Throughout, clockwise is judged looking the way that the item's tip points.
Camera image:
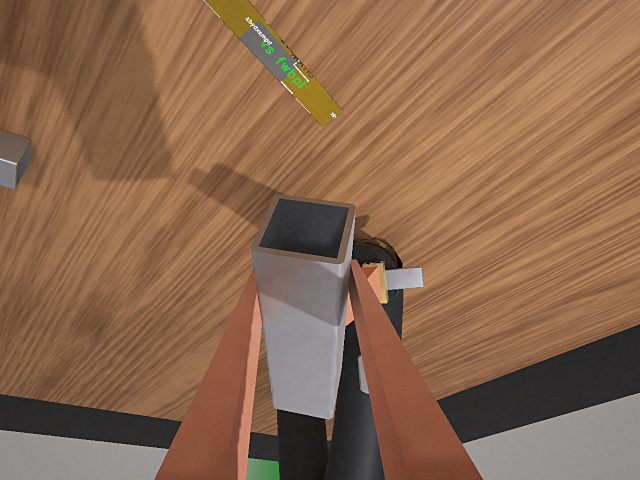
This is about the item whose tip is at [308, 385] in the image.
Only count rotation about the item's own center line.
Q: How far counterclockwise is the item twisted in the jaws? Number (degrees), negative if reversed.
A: -14.6

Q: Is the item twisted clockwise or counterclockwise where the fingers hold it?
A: Clockwise
